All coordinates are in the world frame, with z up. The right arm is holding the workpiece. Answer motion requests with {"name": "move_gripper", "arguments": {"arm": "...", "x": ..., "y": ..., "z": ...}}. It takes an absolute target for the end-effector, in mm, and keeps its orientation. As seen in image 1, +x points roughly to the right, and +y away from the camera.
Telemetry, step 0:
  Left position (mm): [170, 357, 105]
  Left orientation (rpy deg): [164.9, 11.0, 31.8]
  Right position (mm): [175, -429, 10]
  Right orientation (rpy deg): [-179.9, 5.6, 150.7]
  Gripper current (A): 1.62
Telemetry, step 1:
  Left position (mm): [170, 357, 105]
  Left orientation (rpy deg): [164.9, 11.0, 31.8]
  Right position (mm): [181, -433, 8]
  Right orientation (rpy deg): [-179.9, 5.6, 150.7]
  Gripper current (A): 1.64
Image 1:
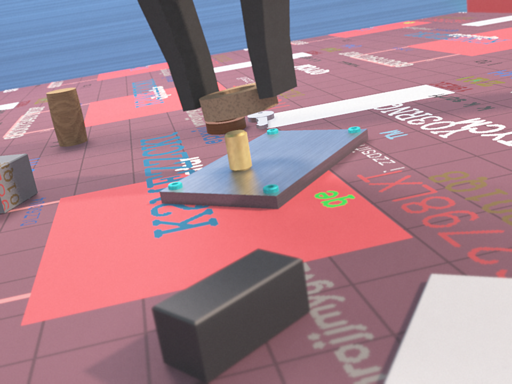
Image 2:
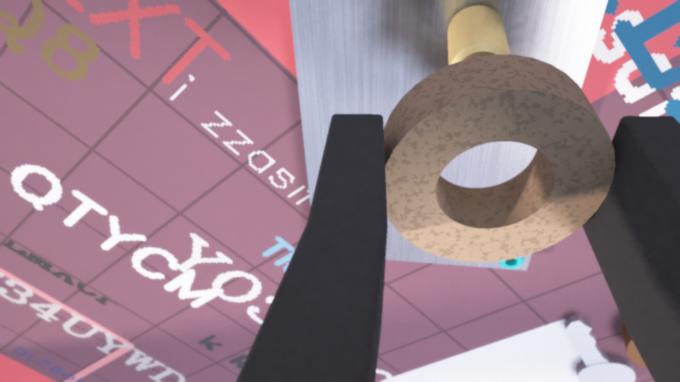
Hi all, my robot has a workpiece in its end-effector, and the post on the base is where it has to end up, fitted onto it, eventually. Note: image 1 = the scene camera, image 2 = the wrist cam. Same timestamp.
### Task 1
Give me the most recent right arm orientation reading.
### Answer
[-179.9, 5.6, 150.7]
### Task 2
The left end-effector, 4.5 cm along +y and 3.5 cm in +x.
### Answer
{"name": "move_gripper", "arguments": {"arm": "left", "x": 205, "y": 402, "z": 105}}
